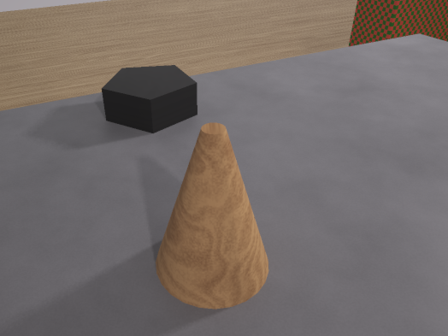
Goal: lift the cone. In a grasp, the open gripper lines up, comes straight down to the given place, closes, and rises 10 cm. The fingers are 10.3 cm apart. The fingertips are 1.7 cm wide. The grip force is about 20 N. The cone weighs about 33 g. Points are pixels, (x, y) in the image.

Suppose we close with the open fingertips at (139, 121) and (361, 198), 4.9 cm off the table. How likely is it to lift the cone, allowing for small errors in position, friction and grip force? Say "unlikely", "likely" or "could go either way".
could go either way
